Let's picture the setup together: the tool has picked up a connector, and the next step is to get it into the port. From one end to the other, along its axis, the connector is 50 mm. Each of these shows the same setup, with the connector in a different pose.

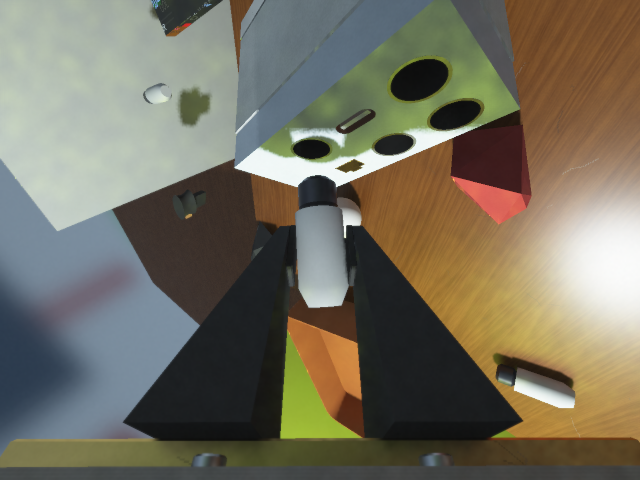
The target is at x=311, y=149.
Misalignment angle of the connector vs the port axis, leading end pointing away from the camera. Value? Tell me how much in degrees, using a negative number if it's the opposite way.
0
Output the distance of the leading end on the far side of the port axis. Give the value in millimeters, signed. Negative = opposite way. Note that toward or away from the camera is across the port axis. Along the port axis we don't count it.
-4
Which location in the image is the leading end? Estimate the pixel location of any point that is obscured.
x=316, y=180
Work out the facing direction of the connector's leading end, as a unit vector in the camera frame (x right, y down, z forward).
[-0.07, -0.98, 0.20]
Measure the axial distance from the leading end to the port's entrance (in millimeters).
17 mm

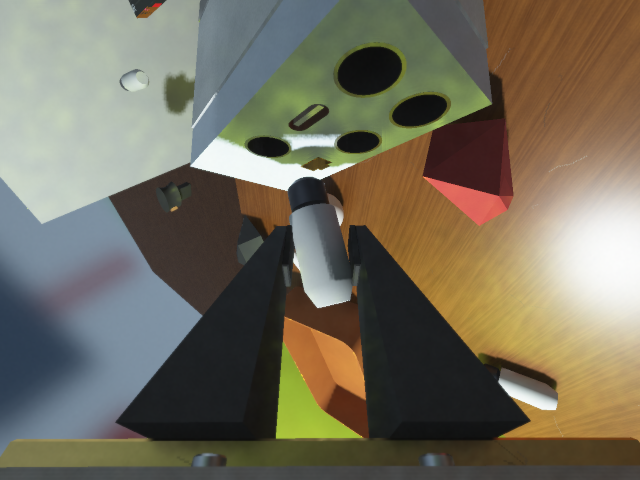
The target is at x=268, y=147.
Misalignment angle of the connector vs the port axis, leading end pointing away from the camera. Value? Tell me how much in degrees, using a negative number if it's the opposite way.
8
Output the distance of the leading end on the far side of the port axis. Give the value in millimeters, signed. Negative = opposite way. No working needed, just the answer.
5
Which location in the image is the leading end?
x=304, y=183
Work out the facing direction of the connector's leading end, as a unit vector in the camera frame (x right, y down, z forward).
[-0.23, -0.94, 0.25]
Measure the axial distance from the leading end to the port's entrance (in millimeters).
13 mm

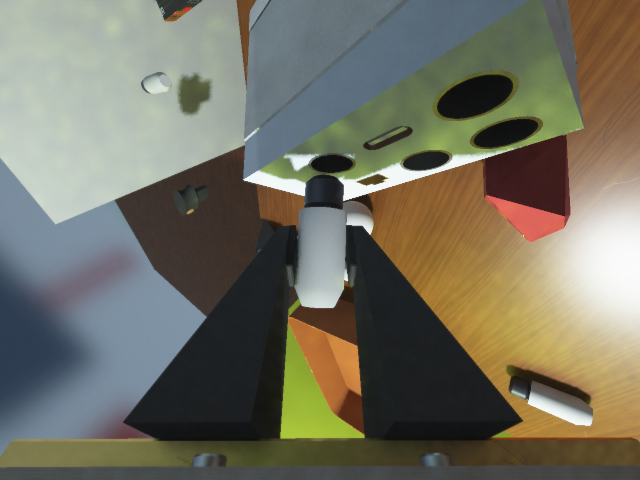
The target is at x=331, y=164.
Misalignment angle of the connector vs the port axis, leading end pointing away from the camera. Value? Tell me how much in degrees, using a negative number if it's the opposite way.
0
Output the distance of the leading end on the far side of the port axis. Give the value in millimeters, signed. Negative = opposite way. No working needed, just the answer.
5
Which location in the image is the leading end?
x=325, y=179
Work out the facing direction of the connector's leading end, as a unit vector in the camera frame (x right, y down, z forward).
[0.06, -0.99, 0.14]
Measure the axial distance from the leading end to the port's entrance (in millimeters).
4 mm
